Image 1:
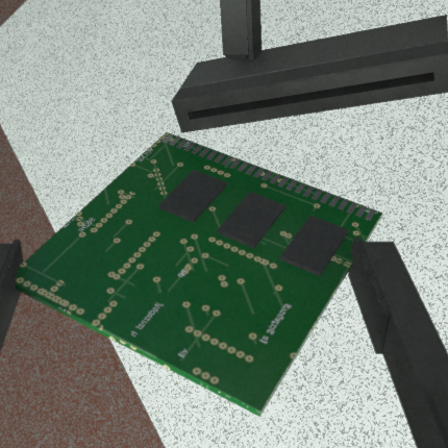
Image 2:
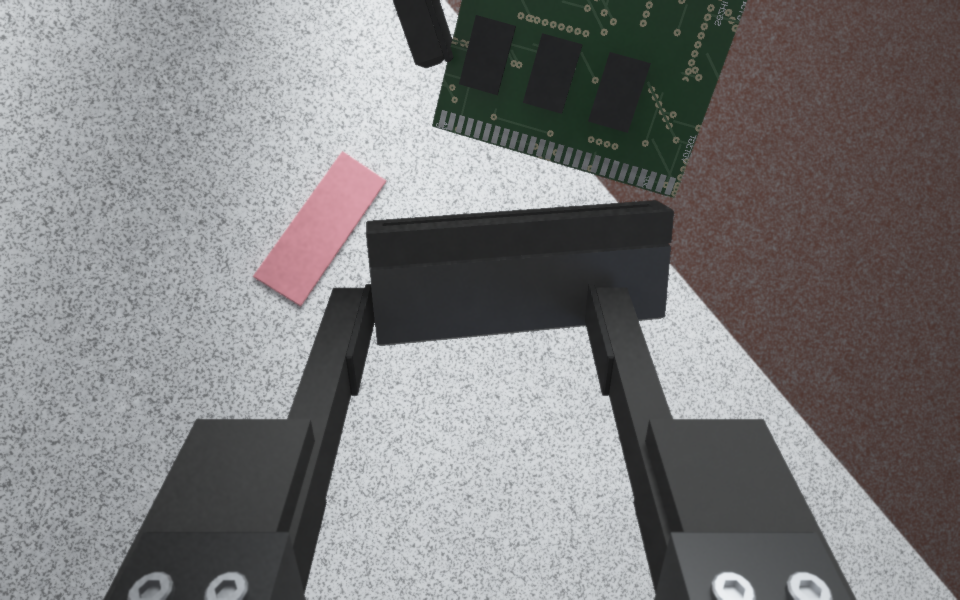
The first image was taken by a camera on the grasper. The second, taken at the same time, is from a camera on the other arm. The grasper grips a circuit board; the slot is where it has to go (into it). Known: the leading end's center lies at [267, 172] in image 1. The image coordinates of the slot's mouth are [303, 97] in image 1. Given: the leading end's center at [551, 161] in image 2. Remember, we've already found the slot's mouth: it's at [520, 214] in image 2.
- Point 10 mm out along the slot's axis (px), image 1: [296, 118]
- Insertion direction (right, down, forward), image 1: [0.26, -0.59, 0.77]
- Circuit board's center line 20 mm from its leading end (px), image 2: [580, 65]
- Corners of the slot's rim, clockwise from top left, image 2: [384, 223], [646, 204], [650, 206], [384, 225]
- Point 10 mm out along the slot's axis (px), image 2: [519, 163]
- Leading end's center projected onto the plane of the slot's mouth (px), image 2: [550, 196]
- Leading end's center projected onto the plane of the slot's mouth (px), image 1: [273, 155]
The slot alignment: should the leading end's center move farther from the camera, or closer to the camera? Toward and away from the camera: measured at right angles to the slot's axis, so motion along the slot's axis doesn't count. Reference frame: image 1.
Closer
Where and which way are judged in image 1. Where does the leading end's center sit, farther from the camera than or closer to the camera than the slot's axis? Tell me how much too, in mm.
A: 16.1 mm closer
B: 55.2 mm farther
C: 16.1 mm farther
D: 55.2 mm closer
C
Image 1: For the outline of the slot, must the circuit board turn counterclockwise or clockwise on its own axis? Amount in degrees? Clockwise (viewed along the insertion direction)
20 degrees counterclockwise
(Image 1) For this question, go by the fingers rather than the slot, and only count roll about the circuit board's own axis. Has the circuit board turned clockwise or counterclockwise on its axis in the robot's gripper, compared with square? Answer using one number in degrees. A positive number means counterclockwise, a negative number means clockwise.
0
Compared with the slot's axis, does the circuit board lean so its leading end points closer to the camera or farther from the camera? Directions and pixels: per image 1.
Closer
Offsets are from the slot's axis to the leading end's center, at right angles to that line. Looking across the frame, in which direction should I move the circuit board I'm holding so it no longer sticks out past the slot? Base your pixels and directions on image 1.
To the right.
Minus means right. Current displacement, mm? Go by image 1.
2.0 mm
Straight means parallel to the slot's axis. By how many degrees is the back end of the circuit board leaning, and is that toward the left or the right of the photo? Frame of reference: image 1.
15°, toward the left.
